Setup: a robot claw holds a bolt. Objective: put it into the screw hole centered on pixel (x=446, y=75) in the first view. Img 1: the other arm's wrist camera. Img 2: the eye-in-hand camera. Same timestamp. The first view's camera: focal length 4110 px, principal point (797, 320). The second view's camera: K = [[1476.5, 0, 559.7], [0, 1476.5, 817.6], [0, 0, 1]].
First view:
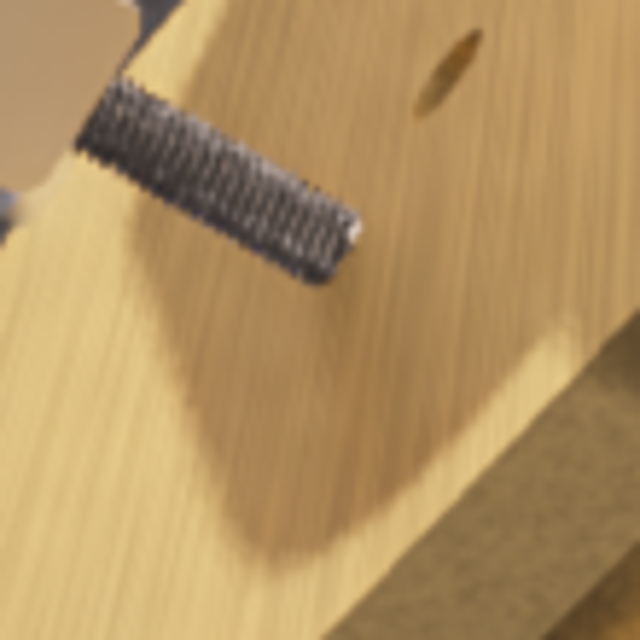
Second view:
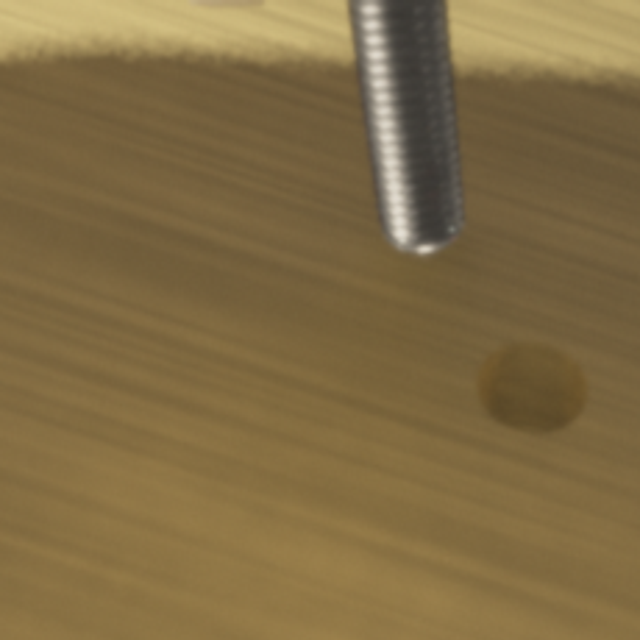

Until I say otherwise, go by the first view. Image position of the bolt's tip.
(336, 250)
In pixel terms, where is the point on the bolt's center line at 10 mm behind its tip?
(140, 137)
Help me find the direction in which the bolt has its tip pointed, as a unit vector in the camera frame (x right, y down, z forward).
[0.77, 0.47, 0.43]
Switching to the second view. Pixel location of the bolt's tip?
(422, 224)
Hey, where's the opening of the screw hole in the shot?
(532, 387)
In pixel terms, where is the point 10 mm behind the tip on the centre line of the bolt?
(399, 24)
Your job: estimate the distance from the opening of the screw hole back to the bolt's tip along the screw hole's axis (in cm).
0.04
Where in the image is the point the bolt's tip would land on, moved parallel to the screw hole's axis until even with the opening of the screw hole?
(422, 230)
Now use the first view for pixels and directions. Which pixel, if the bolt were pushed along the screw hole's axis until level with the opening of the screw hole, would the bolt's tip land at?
(343, 255)
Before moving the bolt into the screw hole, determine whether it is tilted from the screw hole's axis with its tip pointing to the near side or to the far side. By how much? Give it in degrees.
5.8° to the far side
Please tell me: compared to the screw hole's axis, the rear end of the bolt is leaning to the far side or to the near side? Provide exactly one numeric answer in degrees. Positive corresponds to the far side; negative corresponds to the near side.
-5.8
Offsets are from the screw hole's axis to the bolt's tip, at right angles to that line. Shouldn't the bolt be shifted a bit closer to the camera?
No
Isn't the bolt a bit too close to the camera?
Yes
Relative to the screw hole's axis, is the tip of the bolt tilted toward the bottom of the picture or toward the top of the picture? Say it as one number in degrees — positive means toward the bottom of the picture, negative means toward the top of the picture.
-4.8
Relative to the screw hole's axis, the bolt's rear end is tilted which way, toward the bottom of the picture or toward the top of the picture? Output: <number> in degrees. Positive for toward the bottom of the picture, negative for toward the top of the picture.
4.8
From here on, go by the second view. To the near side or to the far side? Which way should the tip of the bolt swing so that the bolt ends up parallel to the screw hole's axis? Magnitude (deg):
3.8° to the far side
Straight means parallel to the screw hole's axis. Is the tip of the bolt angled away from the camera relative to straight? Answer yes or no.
no
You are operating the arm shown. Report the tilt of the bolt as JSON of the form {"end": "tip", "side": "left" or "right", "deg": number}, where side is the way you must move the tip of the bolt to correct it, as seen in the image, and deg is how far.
{"end": "tip", "side": "left", "deg": 6.5}
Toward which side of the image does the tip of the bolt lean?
Right
